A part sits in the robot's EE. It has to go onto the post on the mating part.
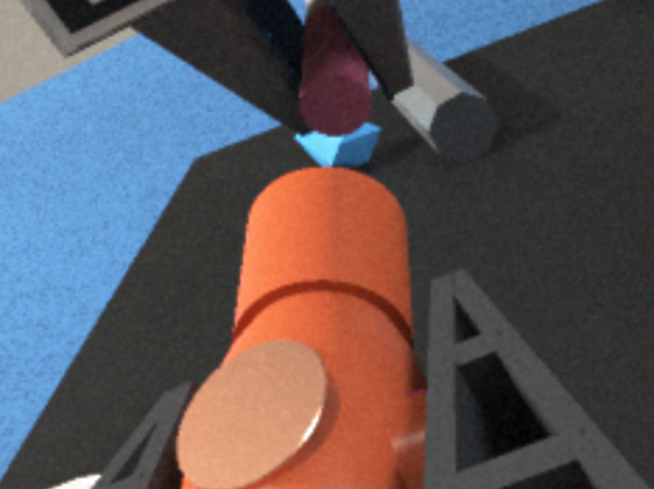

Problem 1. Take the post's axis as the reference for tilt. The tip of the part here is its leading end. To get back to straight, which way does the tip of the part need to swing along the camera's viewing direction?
Away from the camera
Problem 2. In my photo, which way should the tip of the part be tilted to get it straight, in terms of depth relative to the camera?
Away from the camera
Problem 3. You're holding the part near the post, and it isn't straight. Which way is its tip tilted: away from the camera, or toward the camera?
toward
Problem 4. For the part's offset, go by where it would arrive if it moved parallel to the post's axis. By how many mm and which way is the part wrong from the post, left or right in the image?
0.8 mm left
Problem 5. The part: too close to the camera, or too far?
Too close
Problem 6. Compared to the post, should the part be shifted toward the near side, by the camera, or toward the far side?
Toward the far side, 2.1 mm.
